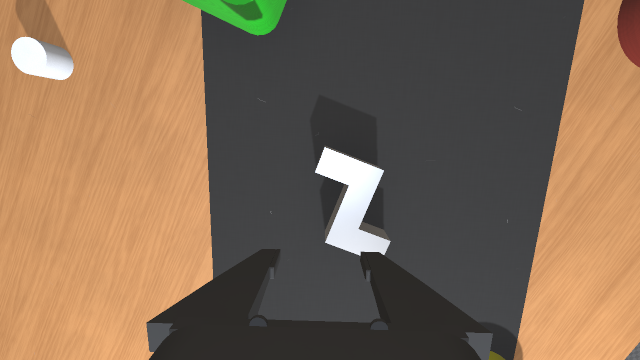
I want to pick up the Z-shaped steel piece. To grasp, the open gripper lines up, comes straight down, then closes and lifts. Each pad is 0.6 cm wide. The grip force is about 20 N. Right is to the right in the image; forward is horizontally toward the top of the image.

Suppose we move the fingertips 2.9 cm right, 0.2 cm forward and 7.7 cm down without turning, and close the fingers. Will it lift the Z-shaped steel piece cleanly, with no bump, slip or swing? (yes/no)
no

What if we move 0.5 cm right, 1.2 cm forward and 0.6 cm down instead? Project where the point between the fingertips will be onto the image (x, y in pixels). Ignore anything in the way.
(329, 229)

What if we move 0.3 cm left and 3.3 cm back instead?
(314, 310)

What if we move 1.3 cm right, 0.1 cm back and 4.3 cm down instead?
(339, 227)

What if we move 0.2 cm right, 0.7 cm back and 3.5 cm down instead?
(324, 240)

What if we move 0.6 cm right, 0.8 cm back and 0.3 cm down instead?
(331, 265)

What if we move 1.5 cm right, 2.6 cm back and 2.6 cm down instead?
(343, 273)

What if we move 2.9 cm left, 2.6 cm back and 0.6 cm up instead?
(264, 306)

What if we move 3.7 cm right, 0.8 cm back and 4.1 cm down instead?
(375, 238)
